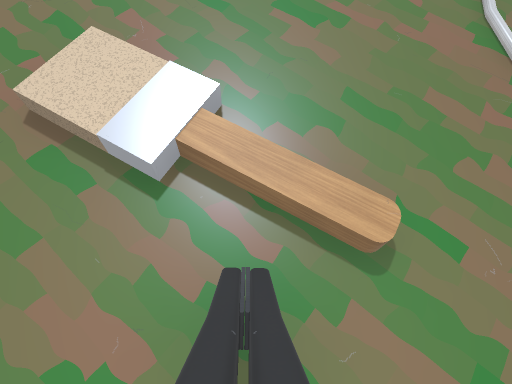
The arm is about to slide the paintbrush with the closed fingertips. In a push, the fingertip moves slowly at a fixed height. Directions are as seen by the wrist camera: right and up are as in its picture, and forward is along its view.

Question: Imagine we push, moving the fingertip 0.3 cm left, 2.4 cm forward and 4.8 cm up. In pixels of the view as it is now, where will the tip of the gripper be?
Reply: [239, 147]

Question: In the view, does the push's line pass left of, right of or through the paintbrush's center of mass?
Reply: Right of it

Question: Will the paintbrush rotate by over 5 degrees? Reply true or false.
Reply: true

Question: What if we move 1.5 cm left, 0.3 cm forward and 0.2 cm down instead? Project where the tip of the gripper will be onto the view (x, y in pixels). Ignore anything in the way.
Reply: [201, 287]

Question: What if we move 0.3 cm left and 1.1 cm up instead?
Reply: [237, 250]
